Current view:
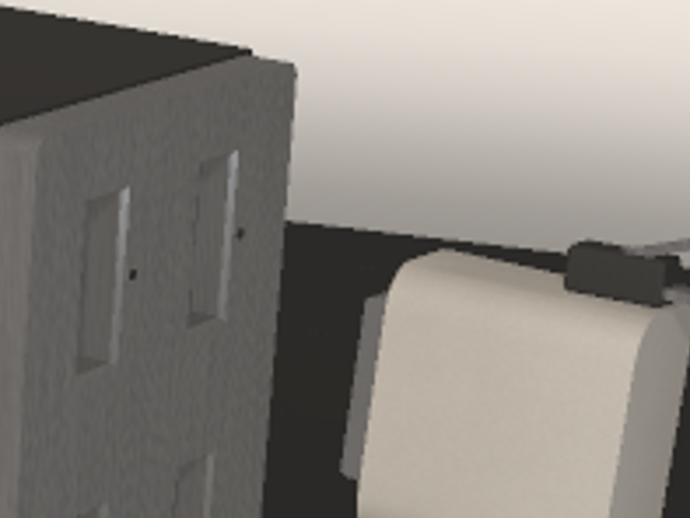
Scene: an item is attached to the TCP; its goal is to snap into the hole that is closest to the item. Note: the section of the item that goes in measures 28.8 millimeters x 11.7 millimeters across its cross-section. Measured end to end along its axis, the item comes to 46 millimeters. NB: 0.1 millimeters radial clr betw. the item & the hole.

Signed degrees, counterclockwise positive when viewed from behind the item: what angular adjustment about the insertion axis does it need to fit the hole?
+3.9

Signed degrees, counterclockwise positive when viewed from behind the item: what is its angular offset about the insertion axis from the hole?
-3.9

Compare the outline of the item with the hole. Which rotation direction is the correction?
Counterclockwise

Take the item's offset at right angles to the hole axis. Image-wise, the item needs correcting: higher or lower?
Higher

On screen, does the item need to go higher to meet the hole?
Yes

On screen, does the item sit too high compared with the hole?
No

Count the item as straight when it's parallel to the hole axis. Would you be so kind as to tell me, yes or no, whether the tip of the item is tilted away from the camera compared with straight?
No

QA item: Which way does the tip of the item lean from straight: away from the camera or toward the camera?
The tip leans 2.9° toward the camera.

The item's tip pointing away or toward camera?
toward

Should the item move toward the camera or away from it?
away

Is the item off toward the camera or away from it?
toward
